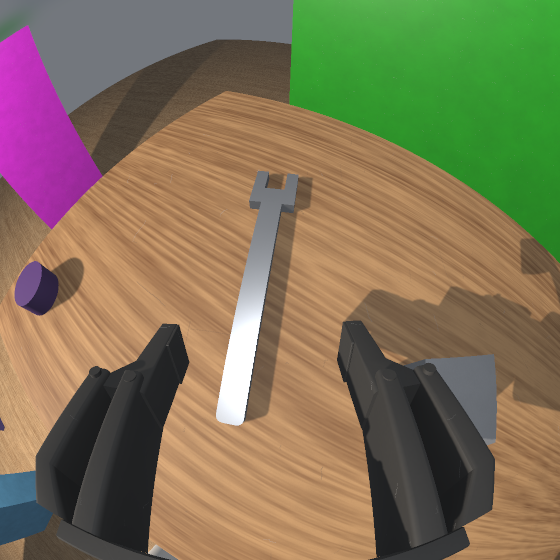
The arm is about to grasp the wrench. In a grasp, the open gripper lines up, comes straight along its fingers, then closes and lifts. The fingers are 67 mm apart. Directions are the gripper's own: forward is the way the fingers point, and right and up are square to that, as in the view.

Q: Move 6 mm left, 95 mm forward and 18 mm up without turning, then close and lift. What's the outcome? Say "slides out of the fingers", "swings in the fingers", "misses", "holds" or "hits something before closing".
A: misses
